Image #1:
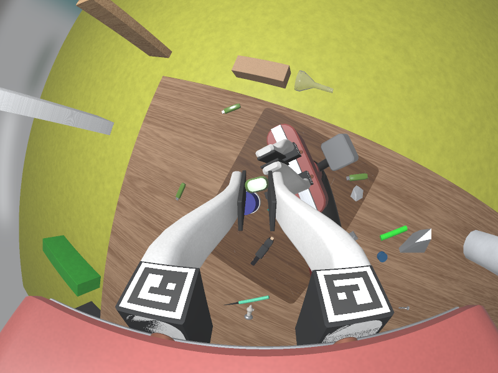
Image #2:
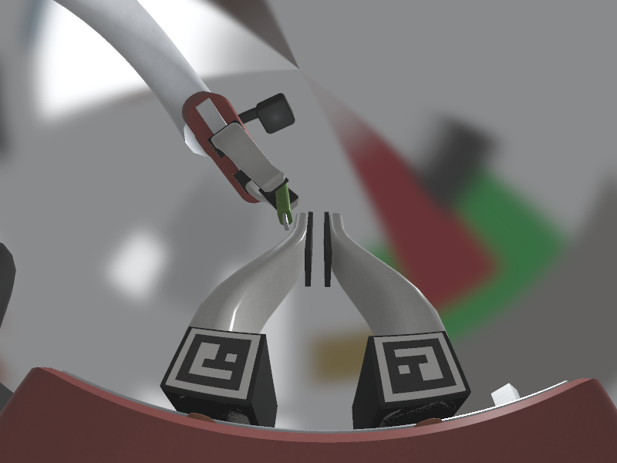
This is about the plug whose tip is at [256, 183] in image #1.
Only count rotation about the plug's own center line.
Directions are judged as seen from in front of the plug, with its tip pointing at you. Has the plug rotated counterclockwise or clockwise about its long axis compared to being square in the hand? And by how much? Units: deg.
clockwise, 15 deg
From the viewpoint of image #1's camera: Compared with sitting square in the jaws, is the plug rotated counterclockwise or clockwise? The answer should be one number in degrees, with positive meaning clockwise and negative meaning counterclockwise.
-15
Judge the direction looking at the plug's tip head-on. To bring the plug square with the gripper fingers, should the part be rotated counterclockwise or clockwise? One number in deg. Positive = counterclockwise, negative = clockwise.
15
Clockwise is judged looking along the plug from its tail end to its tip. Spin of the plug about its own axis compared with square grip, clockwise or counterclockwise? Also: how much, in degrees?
counterclockwise, 15 deg
